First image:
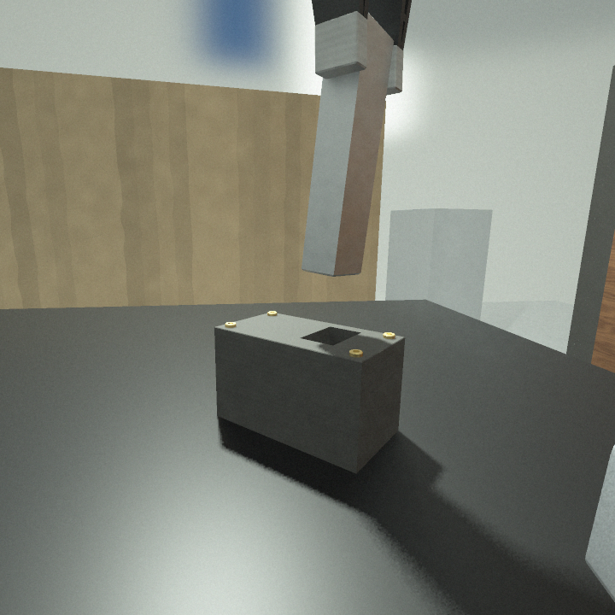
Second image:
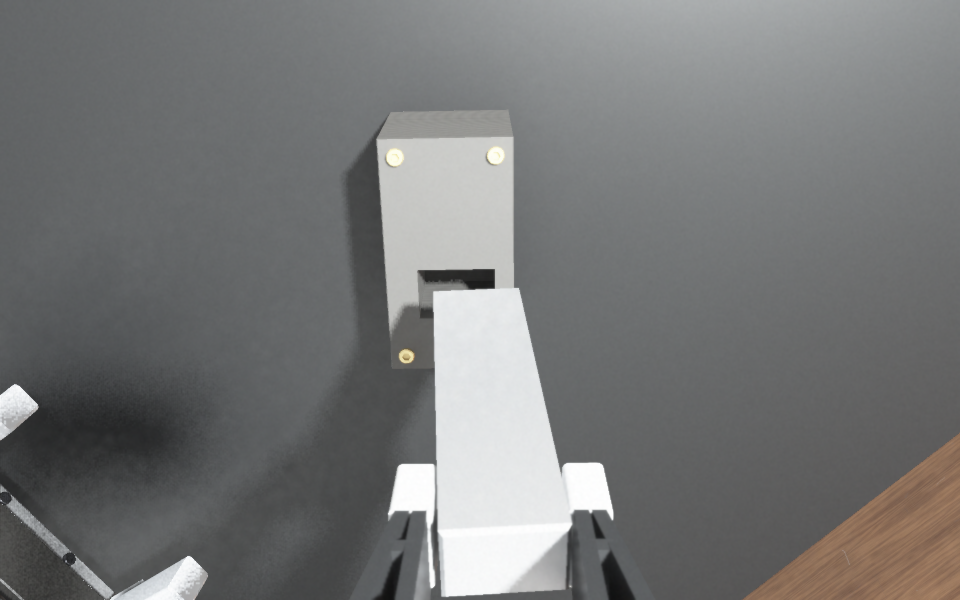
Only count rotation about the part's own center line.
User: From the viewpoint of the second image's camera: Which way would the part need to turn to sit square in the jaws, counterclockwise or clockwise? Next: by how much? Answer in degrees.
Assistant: 0°

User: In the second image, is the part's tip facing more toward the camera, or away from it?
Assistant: Away
